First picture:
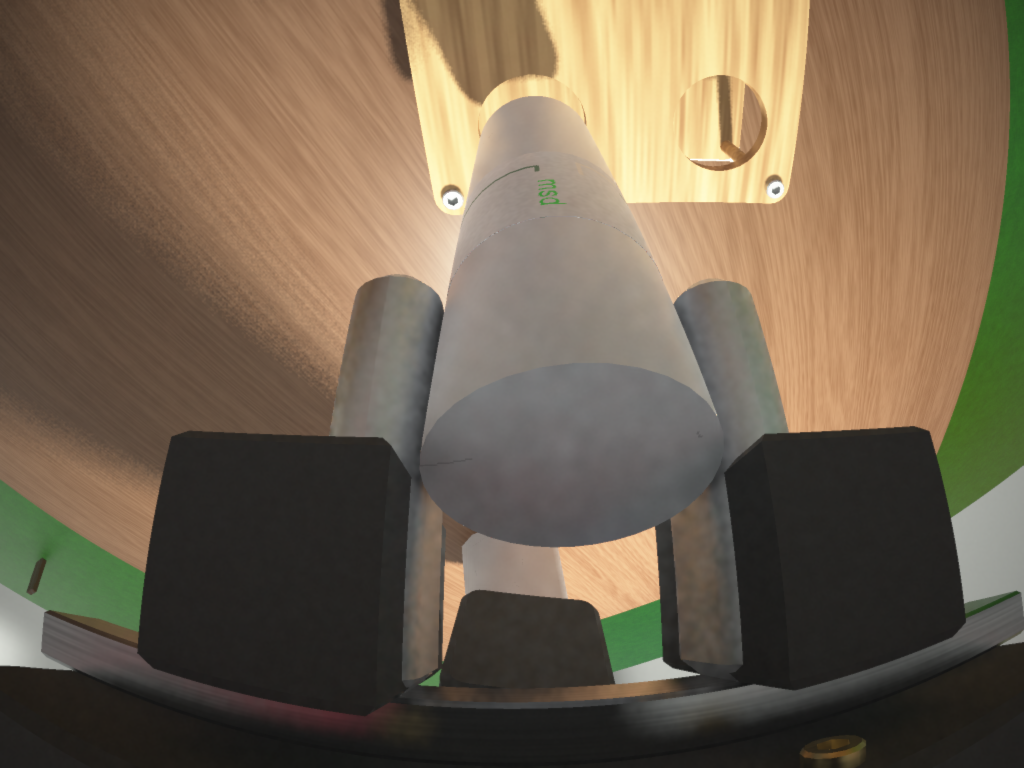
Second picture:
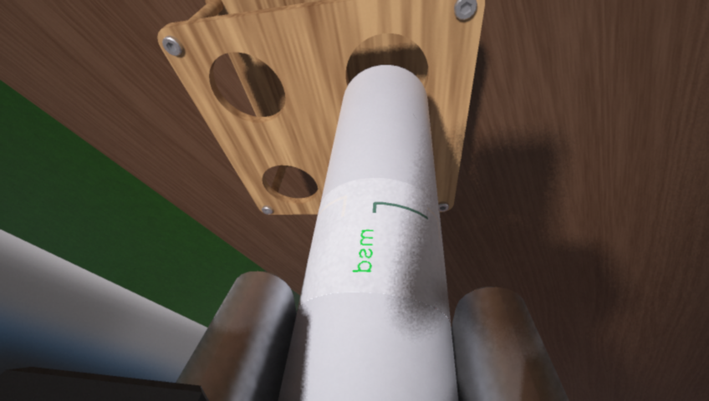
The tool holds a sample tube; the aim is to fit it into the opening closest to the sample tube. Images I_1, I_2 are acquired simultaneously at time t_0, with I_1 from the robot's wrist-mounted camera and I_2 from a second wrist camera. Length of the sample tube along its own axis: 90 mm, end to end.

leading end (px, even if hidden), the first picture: (535, 147)
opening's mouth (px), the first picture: (532, 126)
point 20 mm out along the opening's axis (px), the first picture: (535, 146)
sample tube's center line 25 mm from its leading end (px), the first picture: (540, 184)
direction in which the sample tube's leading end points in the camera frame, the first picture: [0.00, -0.70, 0.72]
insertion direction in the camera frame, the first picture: [0.00, -0.70, 0.72]
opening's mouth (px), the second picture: (386, 77)
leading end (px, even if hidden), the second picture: (384, 104)
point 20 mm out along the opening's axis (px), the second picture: (384, 109)
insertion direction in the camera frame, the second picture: [0.10, -0.77, 0.63]
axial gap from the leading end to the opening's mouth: 19 mm
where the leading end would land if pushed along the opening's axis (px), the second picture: (386, 75)
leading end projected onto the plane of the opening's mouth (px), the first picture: (532, 128)
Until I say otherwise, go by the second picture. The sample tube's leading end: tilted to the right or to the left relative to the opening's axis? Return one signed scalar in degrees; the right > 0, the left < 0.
0
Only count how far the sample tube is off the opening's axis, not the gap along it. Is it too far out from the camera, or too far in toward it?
Too far in toward the camera, 1 mm.
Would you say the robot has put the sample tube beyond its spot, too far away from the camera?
No
